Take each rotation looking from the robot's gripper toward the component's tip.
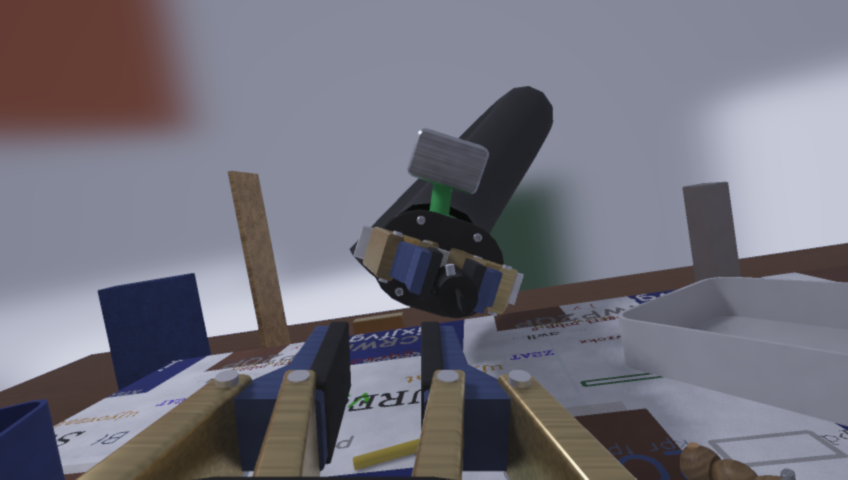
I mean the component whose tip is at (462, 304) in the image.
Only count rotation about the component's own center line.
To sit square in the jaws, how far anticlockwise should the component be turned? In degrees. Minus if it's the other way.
27
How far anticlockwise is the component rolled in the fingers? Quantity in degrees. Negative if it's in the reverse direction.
-27
